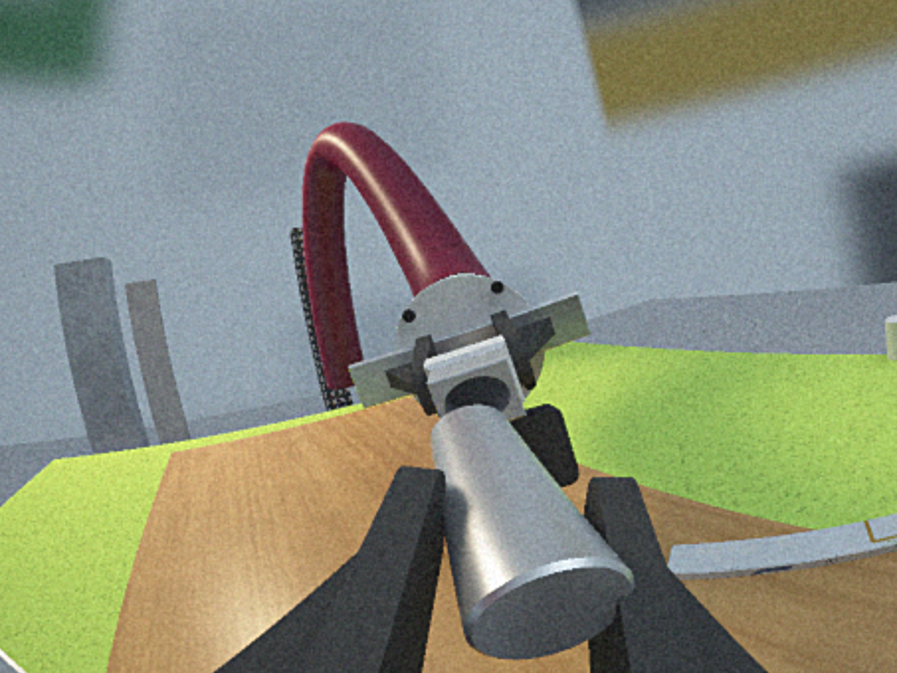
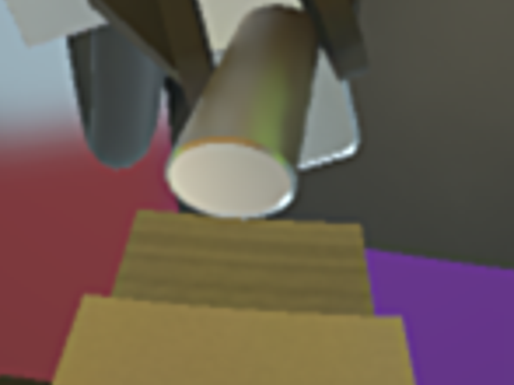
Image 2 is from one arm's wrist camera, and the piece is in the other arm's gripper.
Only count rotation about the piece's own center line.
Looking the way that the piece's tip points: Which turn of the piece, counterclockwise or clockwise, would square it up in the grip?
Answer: Clockwise
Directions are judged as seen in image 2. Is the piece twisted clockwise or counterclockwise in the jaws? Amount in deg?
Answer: Clockwise, 20.2°
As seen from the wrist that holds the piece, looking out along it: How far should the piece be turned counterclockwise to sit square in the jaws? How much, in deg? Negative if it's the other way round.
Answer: -20.2
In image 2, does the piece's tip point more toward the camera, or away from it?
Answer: Toward
